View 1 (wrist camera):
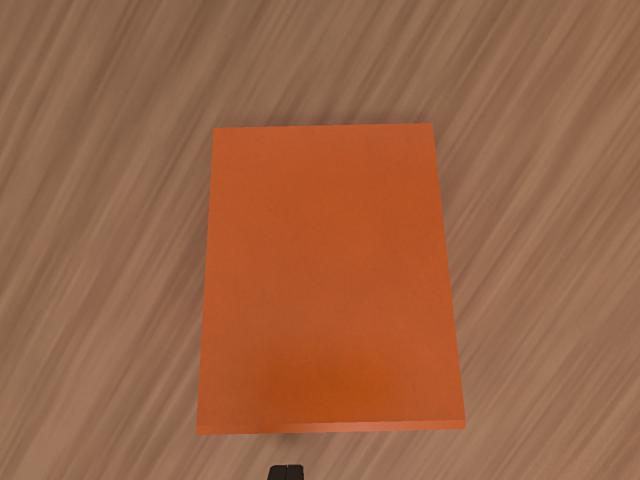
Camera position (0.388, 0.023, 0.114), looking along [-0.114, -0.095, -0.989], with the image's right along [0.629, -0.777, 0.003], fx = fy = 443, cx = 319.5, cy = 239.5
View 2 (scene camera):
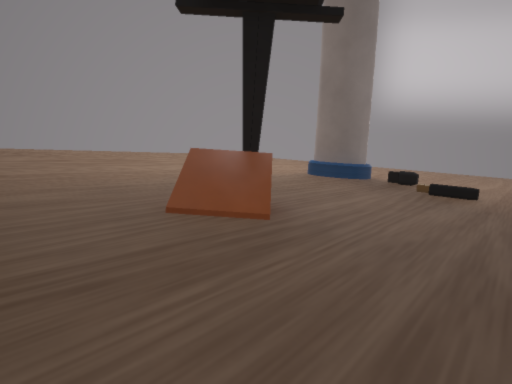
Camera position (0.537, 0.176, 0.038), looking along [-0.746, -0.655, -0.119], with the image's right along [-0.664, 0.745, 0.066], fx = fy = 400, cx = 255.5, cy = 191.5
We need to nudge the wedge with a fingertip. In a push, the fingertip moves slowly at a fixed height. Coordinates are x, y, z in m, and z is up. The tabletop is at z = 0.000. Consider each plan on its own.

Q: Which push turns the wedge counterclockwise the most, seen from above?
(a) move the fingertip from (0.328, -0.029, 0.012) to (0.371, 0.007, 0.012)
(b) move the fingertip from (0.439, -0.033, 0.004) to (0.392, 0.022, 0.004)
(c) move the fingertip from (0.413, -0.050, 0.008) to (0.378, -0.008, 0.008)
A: (b)

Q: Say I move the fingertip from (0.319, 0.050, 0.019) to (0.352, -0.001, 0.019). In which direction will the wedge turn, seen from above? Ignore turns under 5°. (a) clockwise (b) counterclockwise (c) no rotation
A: b

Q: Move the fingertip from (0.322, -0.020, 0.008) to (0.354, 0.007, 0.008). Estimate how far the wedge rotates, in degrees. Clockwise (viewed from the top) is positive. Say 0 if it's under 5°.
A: 9

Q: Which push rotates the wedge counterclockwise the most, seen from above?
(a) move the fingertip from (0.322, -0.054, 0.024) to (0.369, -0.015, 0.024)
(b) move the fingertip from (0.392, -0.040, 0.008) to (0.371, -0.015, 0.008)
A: (a)

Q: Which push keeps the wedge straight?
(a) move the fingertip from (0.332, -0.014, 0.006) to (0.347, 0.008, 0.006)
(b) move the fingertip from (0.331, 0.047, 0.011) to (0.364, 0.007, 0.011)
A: (b)

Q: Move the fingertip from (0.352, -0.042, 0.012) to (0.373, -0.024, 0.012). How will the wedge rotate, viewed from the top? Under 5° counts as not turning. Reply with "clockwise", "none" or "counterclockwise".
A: counterclockwise

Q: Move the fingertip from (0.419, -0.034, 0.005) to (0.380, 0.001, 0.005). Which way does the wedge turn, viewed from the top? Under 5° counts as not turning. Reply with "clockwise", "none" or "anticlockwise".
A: anticlockwise

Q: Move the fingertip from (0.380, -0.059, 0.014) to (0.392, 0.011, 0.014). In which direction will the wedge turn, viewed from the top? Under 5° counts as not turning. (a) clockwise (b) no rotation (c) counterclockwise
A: c

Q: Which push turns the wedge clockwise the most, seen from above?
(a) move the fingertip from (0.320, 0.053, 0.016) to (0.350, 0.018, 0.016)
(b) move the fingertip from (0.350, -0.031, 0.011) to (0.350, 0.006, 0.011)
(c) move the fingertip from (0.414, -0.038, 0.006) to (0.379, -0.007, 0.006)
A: (b)

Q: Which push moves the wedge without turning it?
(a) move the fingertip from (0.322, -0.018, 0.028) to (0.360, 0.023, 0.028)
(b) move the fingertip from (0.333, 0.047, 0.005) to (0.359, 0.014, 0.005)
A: (b)
